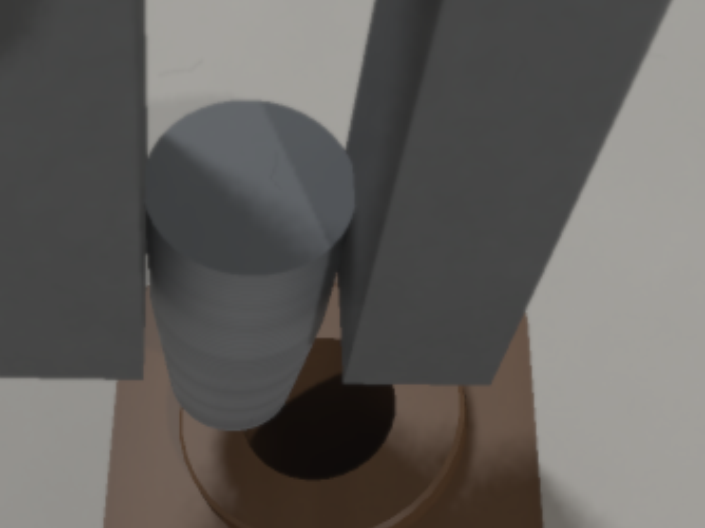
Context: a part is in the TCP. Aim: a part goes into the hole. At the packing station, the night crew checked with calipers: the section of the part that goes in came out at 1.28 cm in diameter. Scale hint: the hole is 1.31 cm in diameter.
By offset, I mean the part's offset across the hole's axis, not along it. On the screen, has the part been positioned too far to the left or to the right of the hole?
It has been positioned too far to the left.

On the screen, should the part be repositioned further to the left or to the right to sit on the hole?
It should be repositioned further to the right.

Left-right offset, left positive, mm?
5.4 mm

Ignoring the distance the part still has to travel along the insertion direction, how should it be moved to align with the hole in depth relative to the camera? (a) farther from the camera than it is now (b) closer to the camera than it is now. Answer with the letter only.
b

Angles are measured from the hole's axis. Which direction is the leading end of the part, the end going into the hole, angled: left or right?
left

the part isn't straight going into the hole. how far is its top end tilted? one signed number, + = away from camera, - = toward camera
-5.3°
